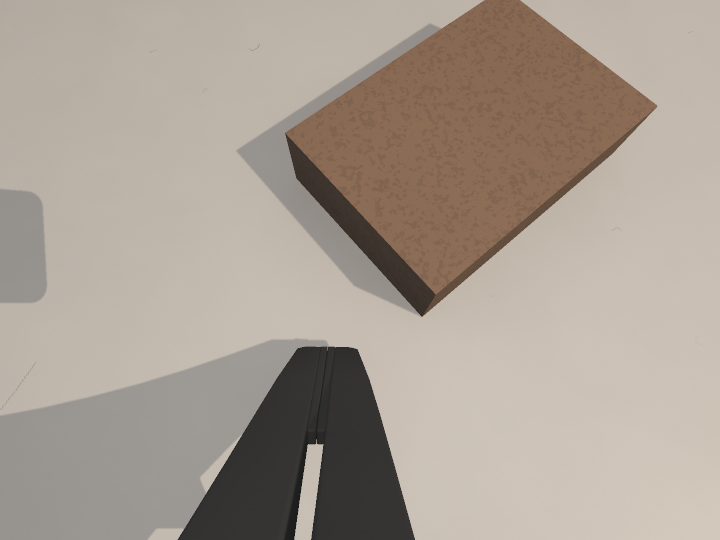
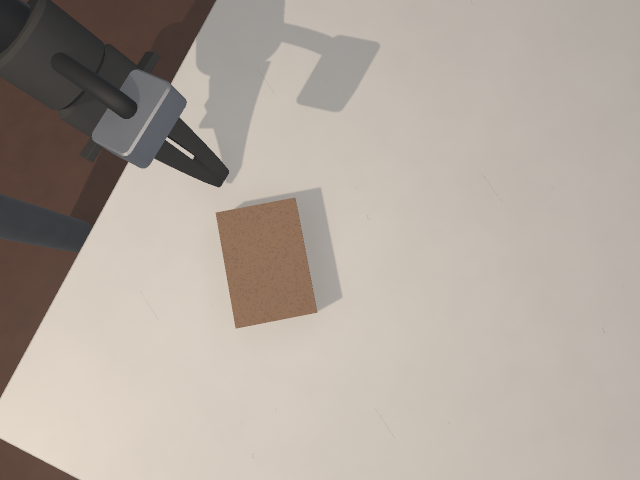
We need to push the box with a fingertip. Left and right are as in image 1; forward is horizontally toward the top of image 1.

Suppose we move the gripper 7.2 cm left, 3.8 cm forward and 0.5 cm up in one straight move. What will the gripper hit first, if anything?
Nothing
